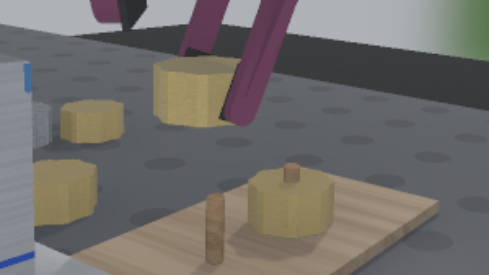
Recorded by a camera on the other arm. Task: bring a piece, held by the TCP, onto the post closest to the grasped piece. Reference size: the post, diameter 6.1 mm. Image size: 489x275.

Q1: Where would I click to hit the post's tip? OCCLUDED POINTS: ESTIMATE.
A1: (215, 195)
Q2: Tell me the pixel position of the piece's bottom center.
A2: (205, 114)
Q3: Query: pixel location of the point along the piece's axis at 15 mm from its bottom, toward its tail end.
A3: (206, 68)
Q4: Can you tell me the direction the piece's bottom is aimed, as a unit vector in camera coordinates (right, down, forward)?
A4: [-0.05, 0.99, 0.14]
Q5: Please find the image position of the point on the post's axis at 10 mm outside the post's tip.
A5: (216, 165)
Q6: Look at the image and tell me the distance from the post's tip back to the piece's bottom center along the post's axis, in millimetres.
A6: 27.0 mm
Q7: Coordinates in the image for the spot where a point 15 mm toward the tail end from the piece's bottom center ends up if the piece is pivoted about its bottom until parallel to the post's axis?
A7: (206, 68)
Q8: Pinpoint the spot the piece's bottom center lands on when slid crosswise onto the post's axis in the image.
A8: (216, 114)
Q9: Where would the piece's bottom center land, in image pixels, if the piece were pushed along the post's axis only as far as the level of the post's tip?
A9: (204, 195)
